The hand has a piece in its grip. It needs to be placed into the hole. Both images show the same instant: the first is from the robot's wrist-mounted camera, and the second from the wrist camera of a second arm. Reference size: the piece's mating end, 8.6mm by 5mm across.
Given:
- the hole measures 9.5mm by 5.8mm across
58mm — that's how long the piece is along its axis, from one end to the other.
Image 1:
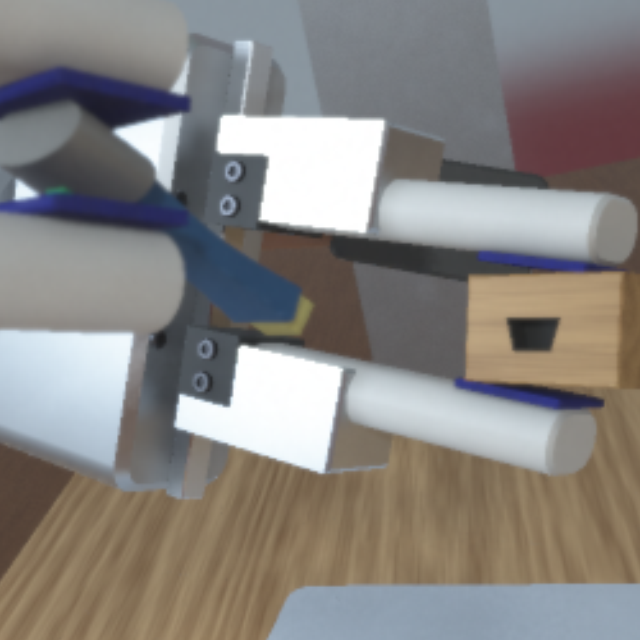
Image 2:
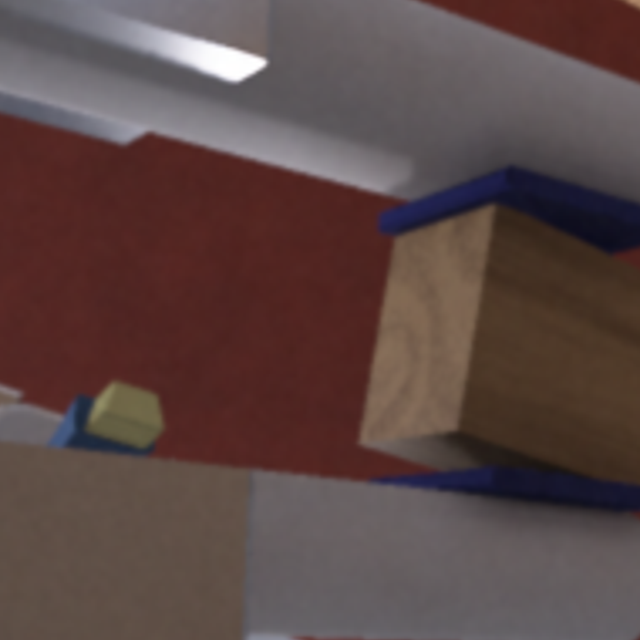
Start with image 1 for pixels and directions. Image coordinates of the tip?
(287, 320)
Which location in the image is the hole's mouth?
(532, 334)
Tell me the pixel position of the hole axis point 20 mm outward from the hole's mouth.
(480, 331)
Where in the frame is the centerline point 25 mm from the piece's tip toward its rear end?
(192, 250)
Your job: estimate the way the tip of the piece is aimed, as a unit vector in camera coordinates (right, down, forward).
[0.67, 0.37, 0.64]
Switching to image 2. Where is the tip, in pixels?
(135, 403)
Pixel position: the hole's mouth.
(483, 369)
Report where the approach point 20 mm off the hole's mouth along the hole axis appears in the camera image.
(374, 389)
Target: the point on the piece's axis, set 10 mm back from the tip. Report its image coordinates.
(103, 435)
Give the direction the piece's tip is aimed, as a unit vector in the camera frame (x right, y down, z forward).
[0.62, -0.32, -0.71]
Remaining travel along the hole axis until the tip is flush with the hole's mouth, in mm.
63 mm
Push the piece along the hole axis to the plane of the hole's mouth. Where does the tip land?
(410, 341)
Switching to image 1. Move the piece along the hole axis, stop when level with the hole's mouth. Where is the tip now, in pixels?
(485, 333)
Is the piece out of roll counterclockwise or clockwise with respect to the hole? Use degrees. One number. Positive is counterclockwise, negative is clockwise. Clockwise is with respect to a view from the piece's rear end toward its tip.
1
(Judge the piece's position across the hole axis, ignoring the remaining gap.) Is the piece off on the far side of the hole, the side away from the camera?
Yes
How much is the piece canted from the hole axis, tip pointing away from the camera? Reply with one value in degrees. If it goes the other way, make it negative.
0
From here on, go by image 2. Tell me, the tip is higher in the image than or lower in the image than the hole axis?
higher
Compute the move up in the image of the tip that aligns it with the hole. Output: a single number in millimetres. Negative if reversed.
-4
